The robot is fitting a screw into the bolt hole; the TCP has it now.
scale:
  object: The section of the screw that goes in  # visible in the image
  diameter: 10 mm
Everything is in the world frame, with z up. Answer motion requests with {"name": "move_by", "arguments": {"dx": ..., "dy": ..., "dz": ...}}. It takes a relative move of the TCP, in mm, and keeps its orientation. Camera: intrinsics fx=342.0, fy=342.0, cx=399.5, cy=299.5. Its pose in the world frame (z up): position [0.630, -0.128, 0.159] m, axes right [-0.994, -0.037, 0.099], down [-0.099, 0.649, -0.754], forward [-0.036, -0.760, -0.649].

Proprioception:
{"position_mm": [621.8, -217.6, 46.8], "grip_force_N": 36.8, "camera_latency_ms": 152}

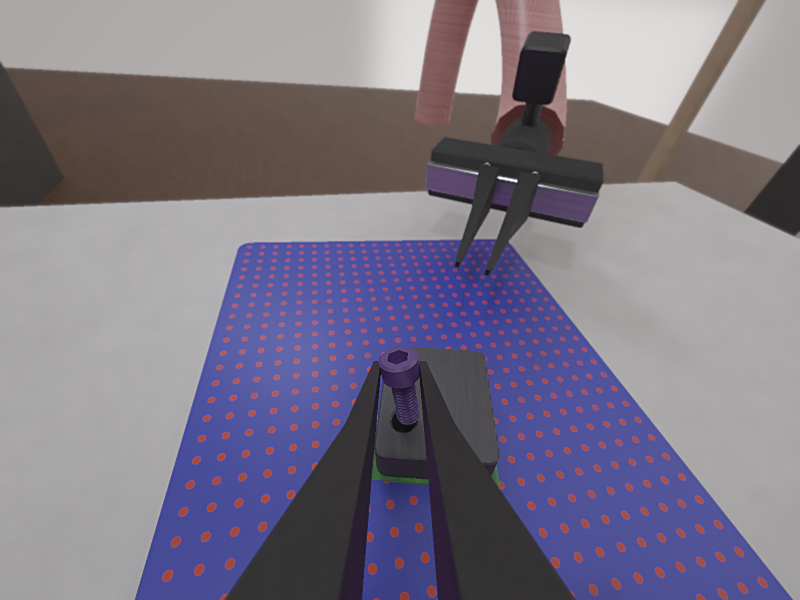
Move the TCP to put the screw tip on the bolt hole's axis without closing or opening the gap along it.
{"name": "move_by", "arguments": {"dx": 2.1, "dy": -0.4, "dz": -0.2}}
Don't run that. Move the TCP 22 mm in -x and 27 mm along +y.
{"name": "move_by", "arguments": {"dx": -22.0, "dy": 27.0, "dz": 0.0}}
